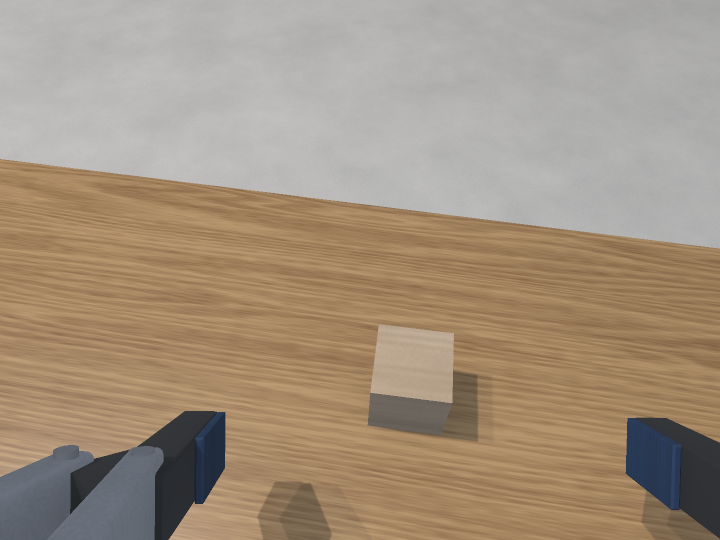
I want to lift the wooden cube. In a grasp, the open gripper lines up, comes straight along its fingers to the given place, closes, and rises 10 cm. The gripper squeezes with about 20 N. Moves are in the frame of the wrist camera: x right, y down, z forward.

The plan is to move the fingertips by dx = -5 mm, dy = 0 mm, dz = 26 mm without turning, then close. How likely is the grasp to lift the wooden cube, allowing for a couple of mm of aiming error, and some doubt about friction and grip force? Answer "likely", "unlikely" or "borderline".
unlikely

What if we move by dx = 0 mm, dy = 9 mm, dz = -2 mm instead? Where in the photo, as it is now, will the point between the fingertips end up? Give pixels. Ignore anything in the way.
(427, 477)
